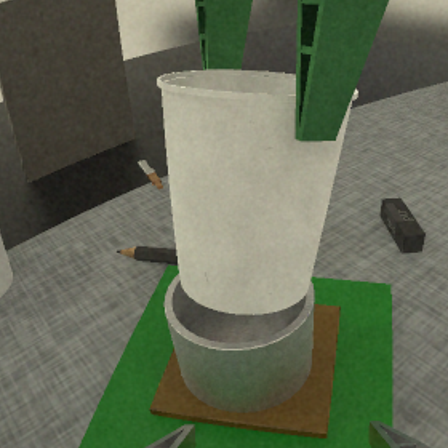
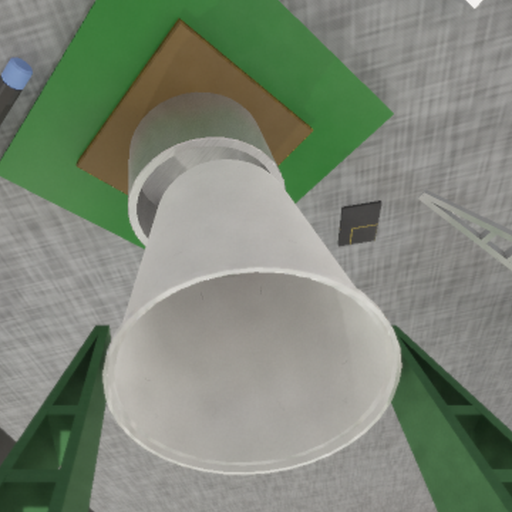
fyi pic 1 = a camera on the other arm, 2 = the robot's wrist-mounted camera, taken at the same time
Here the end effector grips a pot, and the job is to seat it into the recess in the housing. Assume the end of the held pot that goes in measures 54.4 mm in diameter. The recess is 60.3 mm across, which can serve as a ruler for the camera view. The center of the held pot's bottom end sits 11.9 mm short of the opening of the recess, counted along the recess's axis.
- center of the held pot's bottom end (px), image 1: (244, 277)
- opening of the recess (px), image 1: (238, 293)
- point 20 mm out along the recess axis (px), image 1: (235, 257)
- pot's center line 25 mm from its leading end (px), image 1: (247, 223)
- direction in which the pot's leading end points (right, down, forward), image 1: [-0.09, 0.83, 0.55]
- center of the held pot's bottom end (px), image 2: (223, 223)
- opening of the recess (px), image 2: (207, 209)
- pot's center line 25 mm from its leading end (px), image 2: (229, 257)
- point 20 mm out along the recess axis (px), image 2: (214, 239)
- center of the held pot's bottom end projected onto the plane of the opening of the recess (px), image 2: (219, 205)
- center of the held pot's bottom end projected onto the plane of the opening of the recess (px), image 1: (246, 298)
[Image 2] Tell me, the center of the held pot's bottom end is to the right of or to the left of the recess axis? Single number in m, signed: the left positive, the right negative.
-0.0052
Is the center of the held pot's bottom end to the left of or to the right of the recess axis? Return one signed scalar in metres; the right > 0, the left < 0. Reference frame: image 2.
0.0052
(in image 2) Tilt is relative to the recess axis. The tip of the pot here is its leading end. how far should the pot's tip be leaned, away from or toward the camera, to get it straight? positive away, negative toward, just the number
-10°
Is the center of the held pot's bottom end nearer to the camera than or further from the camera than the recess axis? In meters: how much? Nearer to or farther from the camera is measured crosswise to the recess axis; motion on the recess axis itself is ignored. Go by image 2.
0.0004 m nearer
